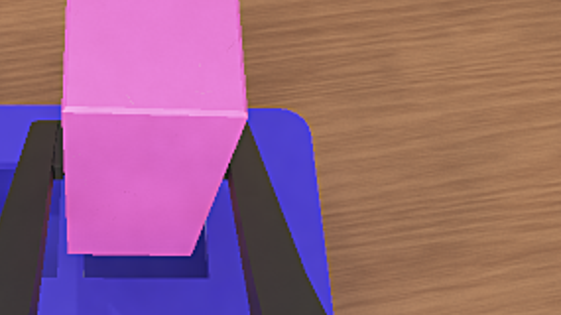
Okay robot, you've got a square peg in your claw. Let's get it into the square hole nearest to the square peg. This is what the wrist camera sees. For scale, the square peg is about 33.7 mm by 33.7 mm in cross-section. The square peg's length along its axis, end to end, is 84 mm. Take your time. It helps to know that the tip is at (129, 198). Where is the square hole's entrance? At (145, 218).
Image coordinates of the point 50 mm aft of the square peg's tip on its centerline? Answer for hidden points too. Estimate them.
(141, 116)
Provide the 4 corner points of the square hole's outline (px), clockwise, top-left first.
(86, 163), (203, 164), (209, 278), (82, 277)
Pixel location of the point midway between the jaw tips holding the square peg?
(139, 126)
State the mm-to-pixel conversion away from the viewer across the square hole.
3.2
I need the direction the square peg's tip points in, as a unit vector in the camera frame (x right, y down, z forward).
[-0.05, 0.45, 0.89]
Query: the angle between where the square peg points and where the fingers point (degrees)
60°
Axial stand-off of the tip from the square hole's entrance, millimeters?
9.8 mm
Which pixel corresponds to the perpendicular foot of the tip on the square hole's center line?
(147, 206)
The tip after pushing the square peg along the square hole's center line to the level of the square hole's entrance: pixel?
(128, 211)
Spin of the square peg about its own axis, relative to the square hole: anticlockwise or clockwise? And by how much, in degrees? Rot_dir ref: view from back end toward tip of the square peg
0°
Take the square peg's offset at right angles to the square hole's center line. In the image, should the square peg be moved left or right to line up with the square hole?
Right
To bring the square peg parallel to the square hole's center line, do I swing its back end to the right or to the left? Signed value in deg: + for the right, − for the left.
-2
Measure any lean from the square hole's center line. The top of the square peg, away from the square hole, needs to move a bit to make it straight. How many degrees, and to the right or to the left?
2° to the left
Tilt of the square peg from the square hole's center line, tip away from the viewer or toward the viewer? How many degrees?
Away, 1°
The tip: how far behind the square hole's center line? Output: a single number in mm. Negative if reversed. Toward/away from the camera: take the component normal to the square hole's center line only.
1.7
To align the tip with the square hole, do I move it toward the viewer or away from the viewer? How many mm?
Toward, 1.7 mm
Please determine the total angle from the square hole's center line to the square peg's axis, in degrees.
2°
